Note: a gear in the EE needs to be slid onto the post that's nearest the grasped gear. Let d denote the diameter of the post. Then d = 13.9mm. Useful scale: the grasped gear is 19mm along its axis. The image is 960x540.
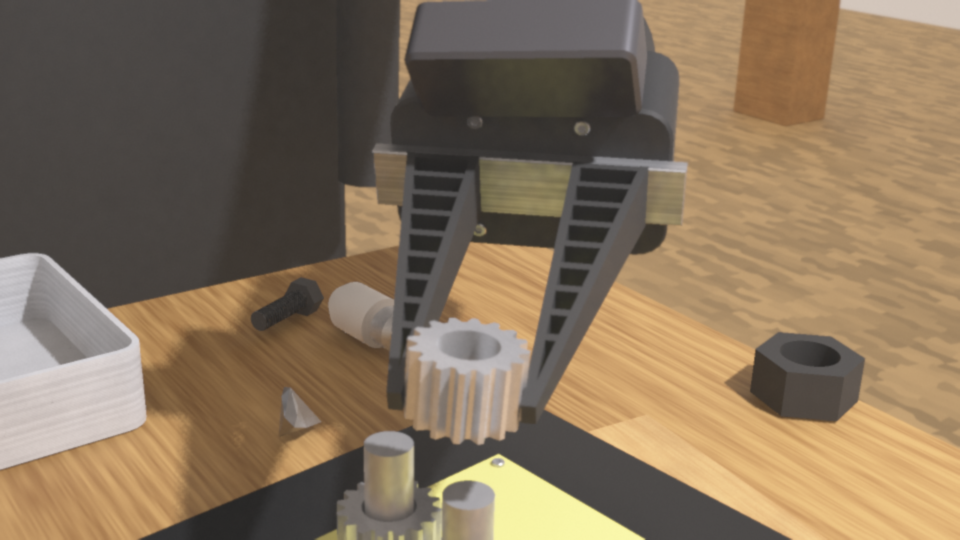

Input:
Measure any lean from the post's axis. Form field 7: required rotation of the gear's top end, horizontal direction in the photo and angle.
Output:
Left, 3°
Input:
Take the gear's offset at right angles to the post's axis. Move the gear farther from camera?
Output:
Yes
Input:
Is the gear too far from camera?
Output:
No
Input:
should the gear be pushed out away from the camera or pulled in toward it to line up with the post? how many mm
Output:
pushed out away from the camera, 1.3 mm
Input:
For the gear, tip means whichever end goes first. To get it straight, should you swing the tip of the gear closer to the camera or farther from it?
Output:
closer
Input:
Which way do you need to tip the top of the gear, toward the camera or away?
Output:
away
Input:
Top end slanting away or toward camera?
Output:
toward
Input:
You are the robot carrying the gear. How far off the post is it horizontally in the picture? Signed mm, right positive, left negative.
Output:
-1.9 mm
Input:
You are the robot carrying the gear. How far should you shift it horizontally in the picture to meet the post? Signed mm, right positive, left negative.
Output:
+1.9 mm
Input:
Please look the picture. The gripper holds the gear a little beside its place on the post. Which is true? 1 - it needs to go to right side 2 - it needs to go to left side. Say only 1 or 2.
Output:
1
